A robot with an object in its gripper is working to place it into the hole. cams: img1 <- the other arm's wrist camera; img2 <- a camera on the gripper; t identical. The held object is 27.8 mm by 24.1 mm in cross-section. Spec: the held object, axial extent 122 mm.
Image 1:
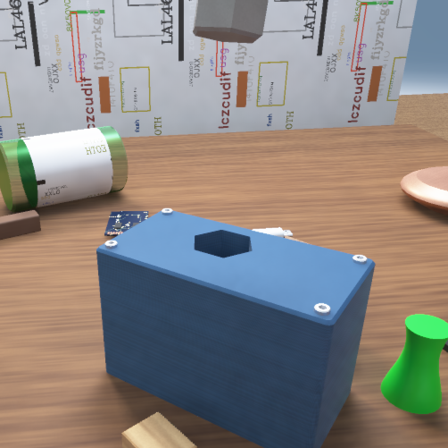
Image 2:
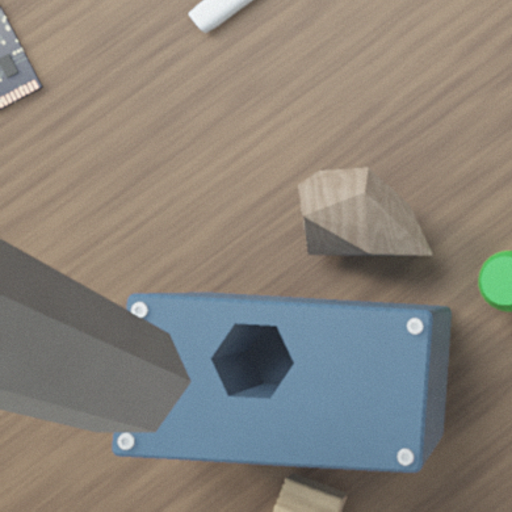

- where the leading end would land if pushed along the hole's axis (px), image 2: x=244, y=357
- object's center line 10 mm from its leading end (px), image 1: x=230, y=7
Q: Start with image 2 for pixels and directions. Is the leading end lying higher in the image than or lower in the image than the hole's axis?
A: higher
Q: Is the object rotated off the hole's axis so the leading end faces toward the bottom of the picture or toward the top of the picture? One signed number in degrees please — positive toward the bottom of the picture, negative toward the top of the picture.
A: 14
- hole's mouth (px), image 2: x=252, y=360
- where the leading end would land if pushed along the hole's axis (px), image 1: x=218, y=240
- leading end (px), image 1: x=225, y=37
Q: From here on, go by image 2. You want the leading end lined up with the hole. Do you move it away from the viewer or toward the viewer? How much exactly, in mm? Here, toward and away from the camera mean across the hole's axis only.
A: 2 mm toward
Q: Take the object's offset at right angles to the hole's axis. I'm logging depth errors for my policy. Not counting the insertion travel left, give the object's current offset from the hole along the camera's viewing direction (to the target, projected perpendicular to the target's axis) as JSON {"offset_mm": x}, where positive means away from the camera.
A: {"offset_mm": 2}
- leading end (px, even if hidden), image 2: x=136, y=382
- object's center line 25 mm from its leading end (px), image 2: x=90, y=365
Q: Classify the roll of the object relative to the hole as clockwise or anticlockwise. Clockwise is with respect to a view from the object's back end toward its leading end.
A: anticlockwise
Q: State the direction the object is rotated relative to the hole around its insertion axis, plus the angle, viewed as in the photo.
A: counterclockwise, 4°
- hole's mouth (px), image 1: x=222, y=243
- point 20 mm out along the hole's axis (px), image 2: x=232, y=366
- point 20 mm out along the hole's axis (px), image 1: x=224, y=199
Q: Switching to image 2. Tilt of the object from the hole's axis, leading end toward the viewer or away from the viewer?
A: away
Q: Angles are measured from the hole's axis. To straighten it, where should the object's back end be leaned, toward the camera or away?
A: It should be leaned away from the camera.
